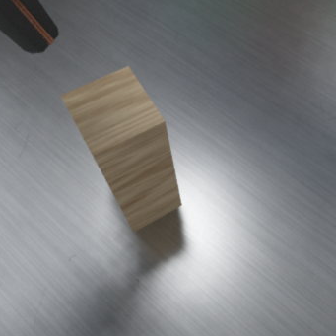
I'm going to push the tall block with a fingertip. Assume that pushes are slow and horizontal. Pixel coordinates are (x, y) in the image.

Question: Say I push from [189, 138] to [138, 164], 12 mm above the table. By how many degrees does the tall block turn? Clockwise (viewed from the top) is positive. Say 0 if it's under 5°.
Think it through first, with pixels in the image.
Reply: In the image, it goes mostly left.
The center of mass is at [131, 159]. Projected to the push's height, it's at [141, 186].
The push's line passes above the center of mass.
Pushing left, above the center of mass, turns it counterclockwise.
Answer: -36
